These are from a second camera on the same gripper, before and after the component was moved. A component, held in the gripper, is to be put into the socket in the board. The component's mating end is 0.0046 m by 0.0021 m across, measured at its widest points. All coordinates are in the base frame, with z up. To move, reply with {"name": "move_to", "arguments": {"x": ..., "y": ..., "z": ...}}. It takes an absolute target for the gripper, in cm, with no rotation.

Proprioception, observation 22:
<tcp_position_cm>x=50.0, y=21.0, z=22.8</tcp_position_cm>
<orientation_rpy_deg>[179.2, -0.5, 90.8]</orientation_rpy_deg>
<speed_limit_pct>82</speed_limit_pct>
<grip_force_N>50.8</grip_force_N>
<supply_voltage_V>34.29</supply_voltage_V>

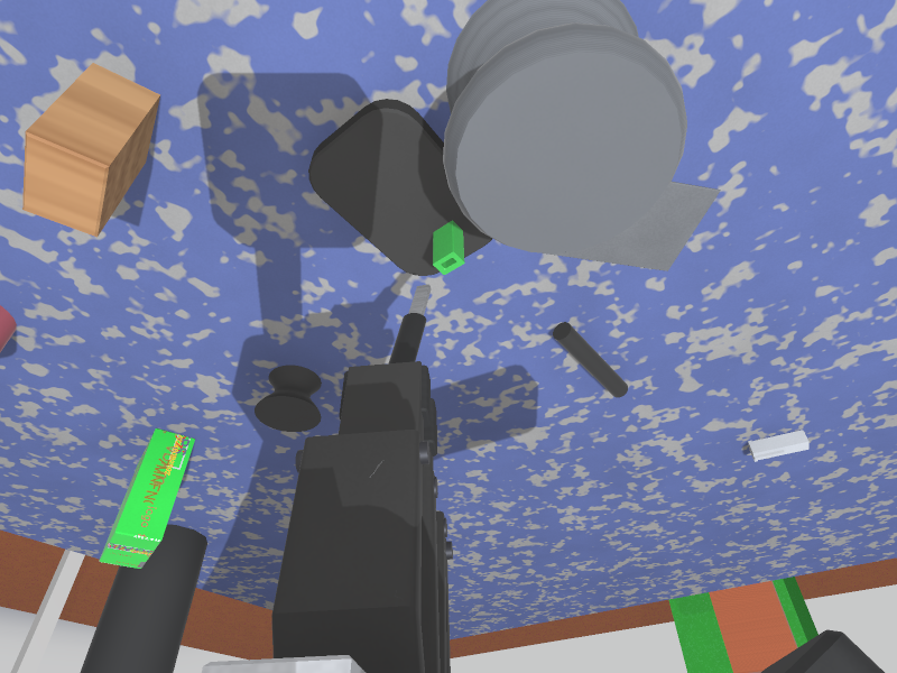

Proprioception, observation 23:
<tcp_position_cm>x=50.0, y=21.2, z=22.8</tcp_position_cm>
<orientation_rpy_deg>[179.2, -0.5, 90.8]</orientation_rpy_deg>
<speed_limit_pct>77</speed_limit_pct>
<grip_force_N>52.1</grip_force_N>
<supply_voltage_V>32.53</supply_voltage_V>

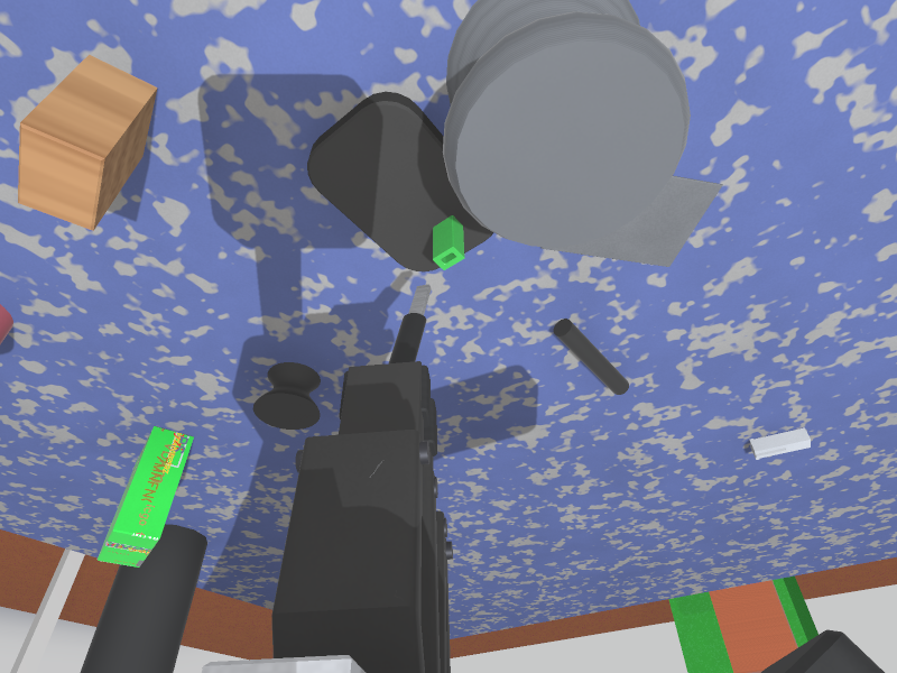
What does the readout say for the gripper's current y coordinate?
21.2 cm

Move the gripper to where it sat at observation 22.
{"name": "move_to", "arguments": {"x": 50.0, "y": 21.0, "z": 22.8}}

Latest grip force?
52.1 N

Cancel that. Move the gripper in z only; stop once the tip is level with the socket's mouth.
{"name": "move_to", "arguments": {"x": 50.0, "y": 21.2, "z": 22.2}}
